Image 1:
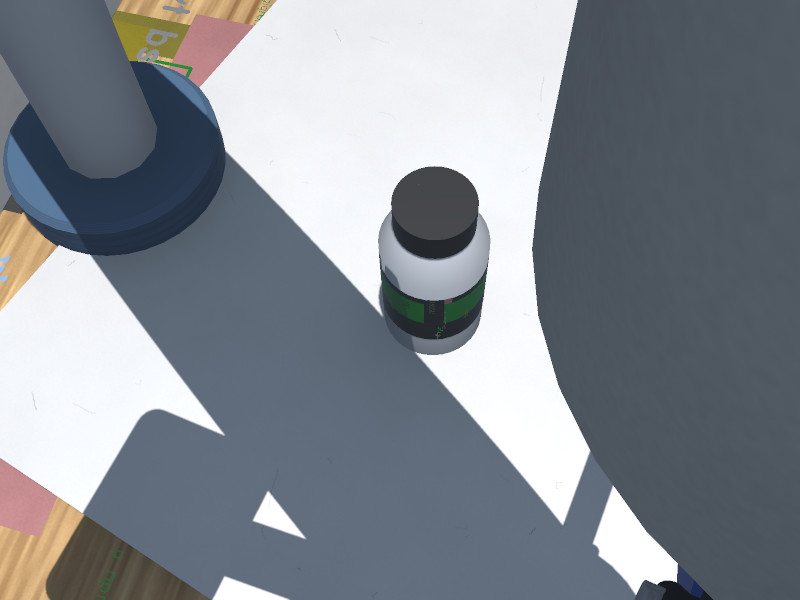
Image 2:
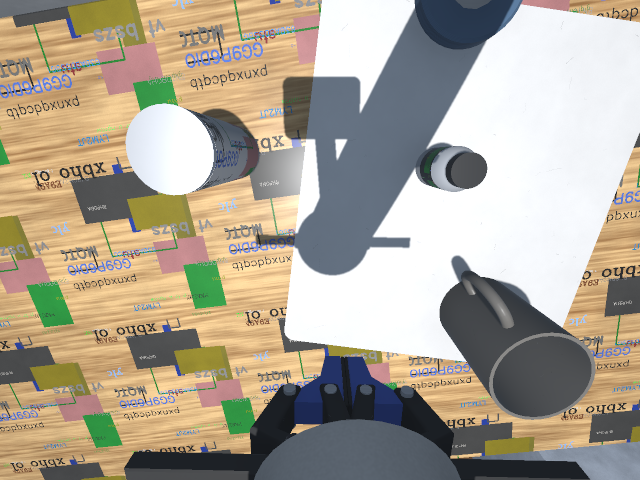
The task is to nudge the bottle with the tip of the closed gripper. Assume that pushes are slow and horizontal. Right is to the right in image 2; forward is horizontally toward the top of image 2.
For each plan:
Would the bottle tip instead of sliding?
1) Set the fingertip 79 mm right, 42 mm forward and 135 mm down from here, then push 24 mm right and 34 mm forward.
Yes
